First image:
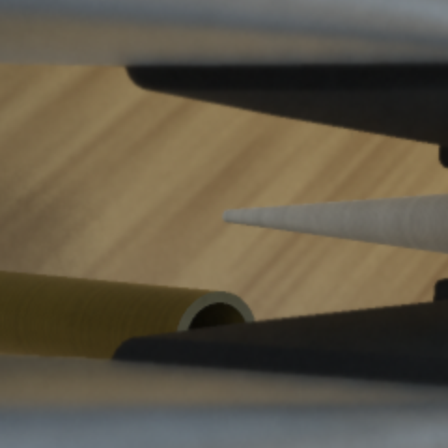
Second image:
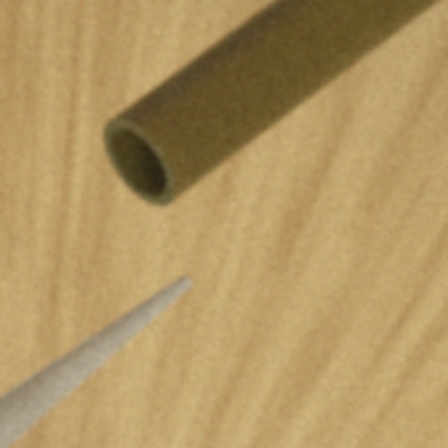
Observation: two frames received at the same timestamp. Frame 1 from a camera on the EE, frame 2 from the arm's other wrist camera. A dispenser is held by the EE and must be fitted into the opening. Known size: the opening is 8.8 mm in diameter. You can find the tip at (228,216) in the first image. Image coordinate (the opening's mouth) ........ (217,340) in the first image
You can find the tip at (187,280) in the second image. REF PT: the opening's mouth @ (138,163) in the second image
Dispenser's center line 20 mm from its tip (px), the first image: (347,220)
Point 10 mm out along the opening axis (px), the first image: (273,347)
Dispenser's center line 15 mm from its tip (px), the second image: (85,358)
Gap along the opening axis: 1.6 mm
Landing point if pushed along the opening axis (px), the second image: (197,272)
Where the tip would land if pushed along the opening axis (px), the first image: (219,215)
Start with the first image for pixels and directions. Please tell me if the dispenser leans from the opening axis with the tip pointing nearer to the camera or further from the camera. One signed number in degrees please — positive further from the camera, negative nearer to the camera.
0.0
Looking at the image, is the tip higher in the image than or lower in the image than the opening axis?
Higher
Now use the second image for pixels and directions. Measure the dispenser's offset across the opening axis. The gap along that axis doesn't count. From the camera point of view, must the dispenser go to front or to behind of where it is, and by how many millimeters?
To front, 4.6 mm
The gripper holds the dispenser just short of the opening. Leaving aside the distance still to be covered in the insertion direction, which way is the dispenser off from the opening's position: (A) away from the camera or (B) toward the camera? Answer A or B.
A
